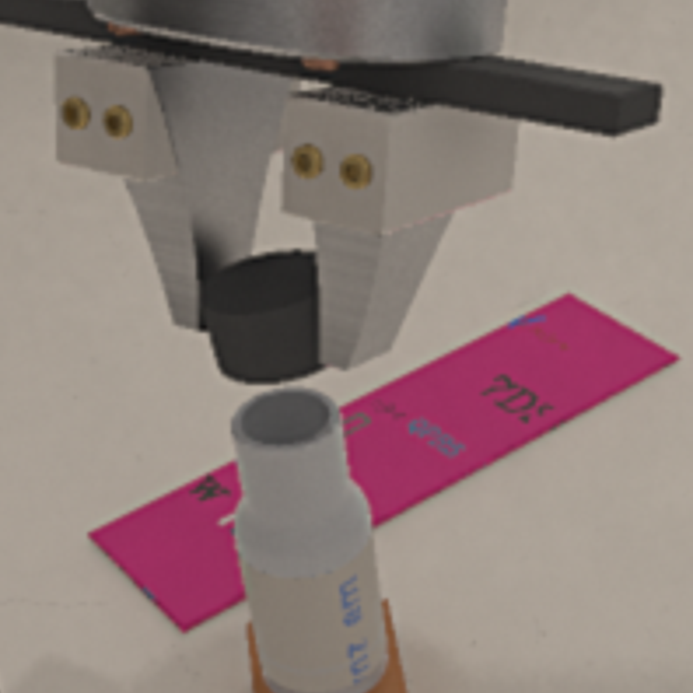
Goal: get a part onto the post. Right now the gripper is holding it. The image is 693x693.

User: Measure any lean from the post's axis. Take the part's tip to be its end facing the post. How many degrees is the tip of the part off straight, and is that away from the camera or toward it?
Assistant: 7.2°, toward the camera

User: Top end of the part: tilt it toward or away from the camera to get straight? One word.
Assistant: toward

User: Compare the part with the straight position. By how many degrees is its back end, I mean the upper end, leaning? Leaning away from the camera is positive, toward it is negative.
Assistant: +7.2°

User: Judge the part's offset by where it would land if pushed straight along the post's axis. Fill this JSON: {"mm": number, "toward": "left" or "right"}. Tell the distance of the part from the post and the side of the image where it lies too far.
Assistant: {"mm": 1.9, "toward": "right"}

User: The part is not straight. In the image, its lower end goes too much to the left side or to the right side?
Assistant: right

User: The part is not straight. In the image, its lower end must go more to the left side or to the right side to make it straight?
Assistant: left

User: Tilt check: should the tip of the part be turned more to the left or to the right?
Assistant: left

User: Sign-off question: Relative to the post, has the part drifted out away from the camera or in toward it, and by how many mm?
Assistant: Out away from the camera, 2.3 mm

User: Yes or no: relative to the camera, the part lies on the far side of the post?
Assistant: Yes

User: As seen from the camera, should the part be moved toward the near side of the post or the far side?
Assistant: near
